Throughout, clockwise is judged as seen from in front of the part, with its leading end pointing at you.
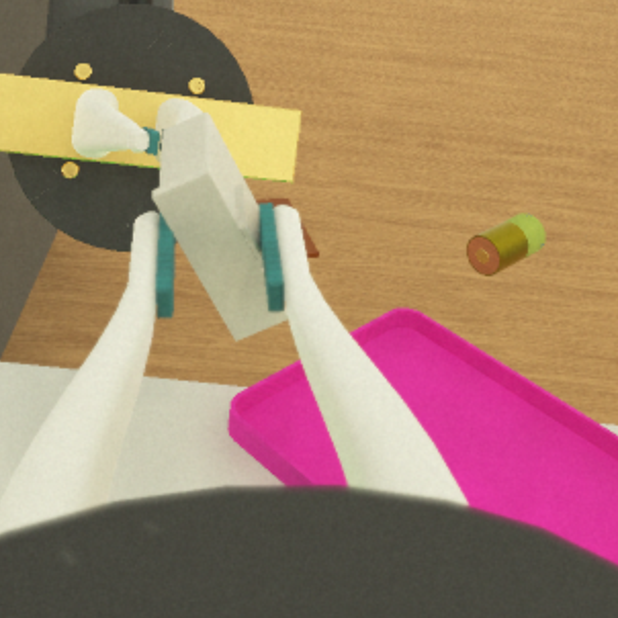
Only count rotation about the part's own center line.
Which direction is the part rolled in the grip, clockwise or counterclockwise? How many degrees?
Clockwise, 23°
